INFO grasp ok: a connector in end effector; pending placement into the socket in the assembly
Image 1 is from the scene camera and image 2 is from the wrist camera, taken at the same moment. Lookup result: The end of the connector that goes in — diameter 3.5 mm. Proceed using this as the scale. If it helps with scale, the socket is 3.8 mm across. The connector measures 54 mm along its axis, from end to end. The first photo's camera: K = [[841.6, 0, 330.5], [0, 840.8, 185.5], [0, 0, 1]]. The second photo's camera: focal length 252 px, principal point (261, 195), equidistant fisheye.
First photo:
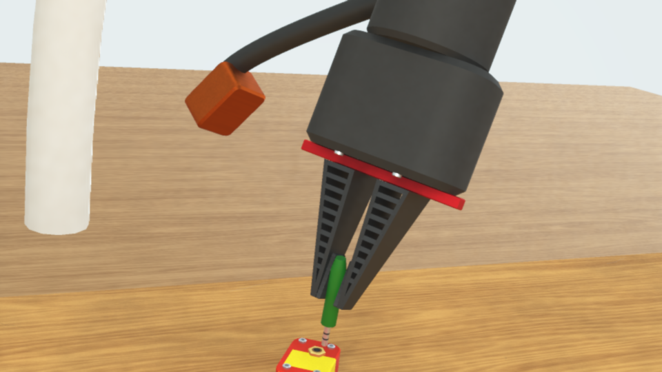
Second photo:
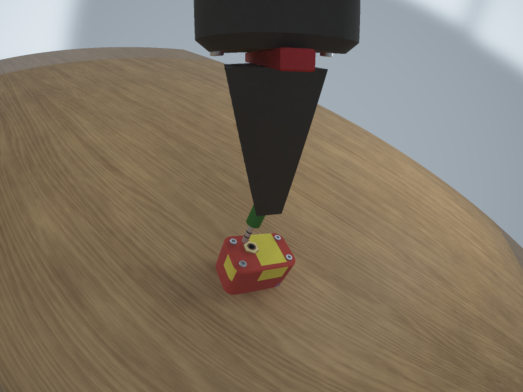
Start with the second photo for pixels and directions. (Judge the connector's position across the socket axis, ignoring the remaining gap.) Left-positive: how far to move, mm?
-5.0 mm
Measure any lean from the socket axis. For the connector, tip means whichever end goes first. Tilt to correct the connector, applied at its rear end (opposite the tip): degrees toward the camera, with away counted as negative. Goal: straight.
7°
